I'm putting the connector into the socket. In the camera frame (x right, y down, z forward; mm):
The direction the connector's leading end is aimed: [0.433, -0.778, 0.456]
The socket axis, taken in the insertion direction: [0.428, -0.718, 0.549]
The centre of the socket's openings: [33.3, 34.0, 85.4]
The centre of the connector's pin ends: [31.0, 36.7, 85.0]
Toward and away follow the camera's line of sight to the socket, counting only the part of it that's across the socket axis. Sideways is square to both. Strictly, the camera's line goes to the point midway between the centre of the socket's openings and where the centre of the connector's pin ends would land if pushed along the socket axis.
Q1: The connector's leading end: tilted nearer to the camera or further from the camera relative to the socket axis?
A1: nearer

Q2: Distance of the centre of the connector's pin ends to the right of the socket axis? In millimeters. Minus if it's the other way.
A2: -1.4

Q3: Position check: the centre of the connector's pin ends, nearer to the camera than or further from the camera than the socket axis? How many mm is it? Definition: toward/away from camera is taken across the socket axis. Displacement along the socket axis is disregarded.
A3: further, 1.1 mm

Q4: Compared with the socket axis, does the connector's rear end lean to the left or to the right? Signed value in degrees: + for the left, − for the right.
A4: +2
